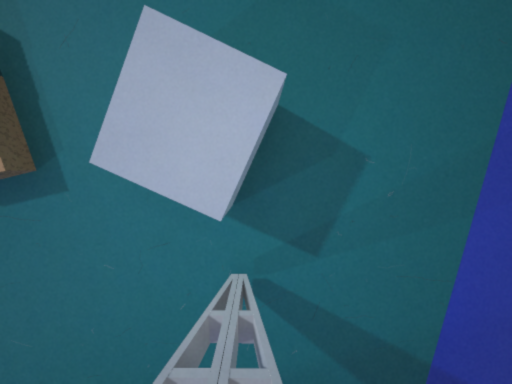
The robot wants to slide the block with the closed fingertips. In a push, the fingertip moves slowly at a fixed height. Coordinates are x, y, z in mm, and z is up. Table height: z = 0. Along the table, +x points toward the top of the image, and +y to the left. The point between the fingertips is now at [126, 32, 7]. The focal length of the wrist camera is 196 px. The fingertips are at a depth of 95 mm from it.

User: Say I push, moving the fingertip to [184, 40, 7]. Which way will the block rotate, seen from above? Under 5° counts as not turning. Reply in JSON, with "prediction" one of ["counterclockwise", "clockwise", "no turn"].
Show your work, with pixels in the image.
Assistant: The push goes from [239, 282] to [219, 163].
In the image, it goes mostly up.
The center of mass is at [198, 128]. Projected to the push's height, it's at [203, 132].
The push's line passes right of the center of mass.
Pushing up, right of the center of mass, turns it counterclockwise.
Answer: {"prediction": "counterclockwise"}

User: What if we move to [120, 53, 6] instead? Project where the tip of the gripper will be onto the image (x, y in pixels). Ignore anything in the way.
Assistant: [197, 292]

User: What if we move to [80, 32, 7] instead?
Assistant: [240, 367]

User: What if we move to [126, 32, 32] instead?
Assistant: [232, 321]

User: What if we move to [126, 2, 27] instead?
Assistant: [311, 313]
